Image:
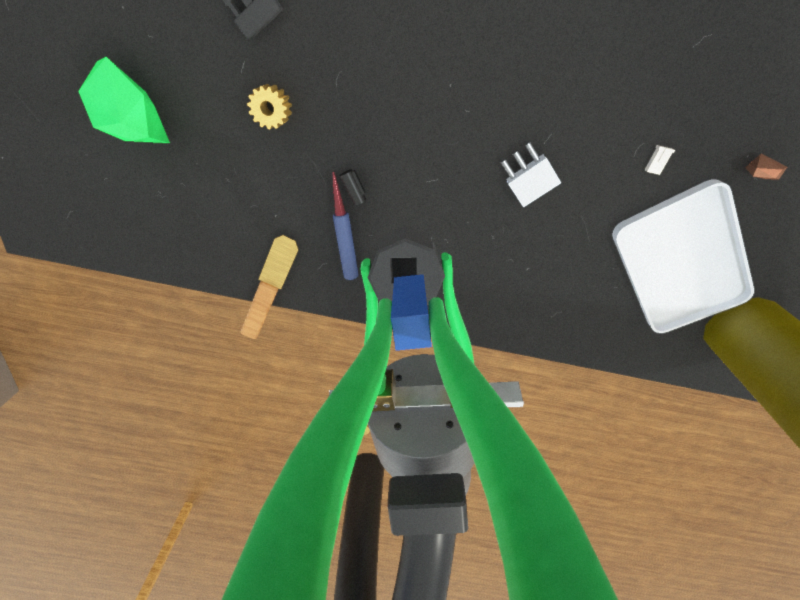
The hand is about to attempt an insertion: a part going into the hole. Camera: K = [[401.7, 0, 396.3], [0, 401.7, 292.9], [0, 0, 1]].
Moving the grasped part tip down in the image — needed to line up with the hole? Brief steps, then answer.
Tip at (410, 289), hole at (403, 270)
Gap along the axis ≈ 25.7 mm
Pushed straight in, it lands at (410, 272)
Its miss has a component of 1.5 px down in the image
Scale that way ≈ 2.16 px/mm
Offset = 1.5 / 2.16 = 0.7 mm
Final answer: No

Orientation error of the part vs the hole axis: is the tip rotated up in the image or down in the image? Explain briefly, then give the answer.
Tip at (410, 289)
30 mm back along its center line: (411, 323)
If it were straight, that would be at (410, 317)
The difference has a component of 6.0 px down in the image
At about 2.93 px/mm, that's 6.0 / 2.93 = 2.0 mm
Its tail end leans asin(2.0 / 30) = 4° that way, so its tip points up in the image
Final answer: Up

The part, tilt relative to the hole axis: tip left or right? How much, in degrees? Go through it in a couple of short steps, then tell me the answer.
Tip at (410, 289)
30 mm back along its center line: (411, 323)
If it were straight, that would be at (410, 317)
The difference has a component of 1.3 px right
At about 3.15 px/mm, that's 1.3 / 3.15 = 0.4 mm
Its tail end leans asin(0.4 / 30) = 1° that way, so its tip points left
Final answer: Left, 1°

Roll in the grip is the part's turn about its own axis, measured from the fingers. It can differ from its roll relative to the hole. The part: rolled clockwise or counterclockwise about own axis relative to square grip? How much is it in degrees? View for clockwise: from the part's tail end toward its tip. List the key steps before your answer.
Across its tip, its midline runs from (396, 290) to (425, 287)
Square in the fingers, that would run from (396, 289) to (425, 289)
So it's rolled about 5° counterclockwise
Final answer: Counterclockwise, 5°

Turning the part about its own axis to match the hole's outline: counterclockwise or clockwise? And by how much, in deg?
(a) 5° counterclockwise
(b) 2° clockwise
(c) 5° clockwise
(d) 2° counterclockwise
c

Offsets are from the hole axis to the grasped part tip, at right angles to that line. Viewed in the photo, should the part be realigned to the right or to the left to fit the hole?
Left

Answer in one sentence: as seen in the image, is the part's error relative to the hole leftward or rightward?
Its error is rightward.

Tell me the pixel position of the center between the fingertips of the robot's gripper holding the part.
(410, 307)

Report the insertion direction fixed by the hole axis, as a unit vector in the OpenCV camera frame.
[0.04, -0.31, 0.95]

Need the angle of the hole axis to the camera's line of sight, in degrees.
15°
